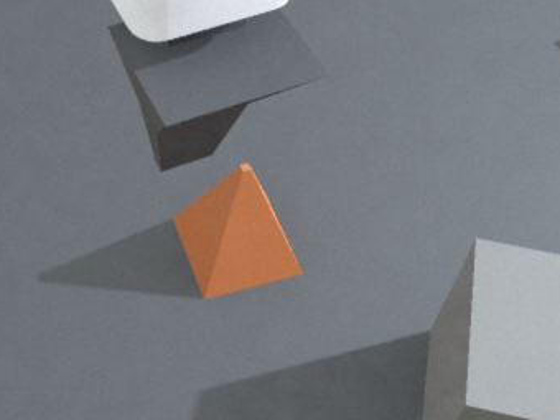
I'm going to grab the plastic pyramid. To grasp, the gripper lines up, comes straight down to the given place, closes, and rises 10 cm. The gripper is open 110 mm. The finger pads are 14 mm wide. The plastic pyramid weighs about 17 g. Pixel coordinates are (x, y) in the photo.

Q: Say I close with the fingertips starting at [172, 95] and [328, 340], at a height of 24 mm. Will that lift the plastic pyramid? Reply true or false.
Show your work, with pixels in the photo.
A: Way in: clear.
The fingers overlap it by 18 mm from their tips.
Width at the pads: 17 mm
Once gripped, the pads press on it about 20° from head-on.
Weight: about 17 g
Center of mass: [238, 226], 0 mm horizontally from the middle of where it's gripped
The pads can hold that.
Answer: true
